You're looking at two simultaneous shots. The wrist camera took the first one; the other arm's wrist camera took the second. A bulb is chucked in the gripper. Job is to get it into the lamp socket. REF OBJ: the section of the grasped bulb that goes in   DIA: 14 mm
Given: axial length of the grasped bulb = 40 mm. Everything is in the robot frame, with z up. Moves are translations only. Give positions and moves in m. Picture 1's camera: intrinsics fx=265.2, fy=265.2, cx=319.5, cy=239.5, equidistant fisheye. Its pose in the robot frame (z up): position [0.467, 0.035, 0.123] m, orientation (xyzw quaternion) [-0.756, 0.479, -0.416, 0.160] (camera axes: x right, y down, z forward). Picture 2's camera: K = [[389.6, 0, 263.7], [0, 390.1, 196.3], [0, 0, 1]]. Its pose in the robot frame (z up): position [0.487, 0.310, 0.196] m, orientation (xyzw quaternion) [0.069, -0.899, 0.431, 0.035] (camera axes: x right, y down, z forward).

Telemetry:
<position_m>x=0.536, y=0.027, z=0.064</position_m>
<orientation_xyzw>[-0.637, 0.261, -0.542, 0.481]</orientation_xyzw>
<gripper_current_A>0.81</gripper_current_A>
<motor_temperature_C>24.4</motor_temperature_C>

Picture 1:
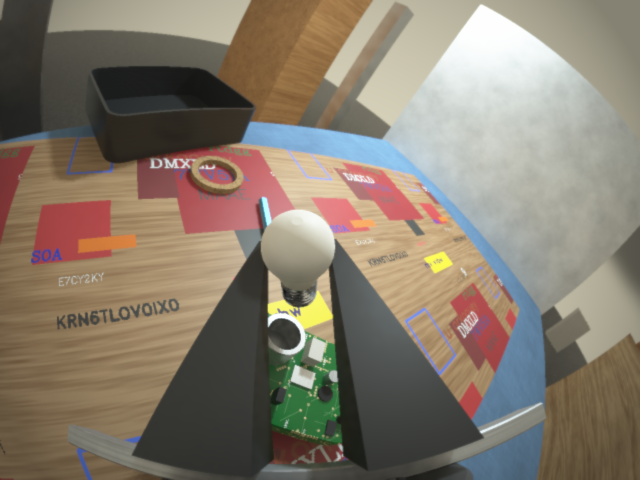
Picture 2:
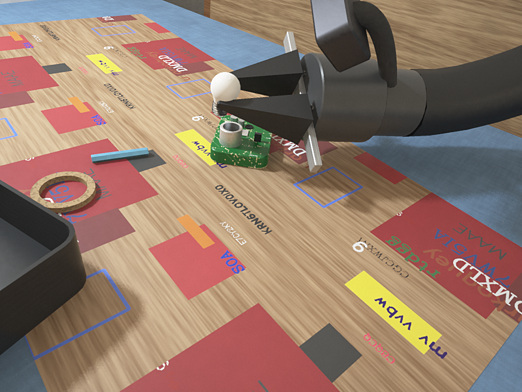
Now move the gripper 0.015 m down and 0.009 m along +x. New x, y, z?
x=0.545, y=0.027, z=0.049
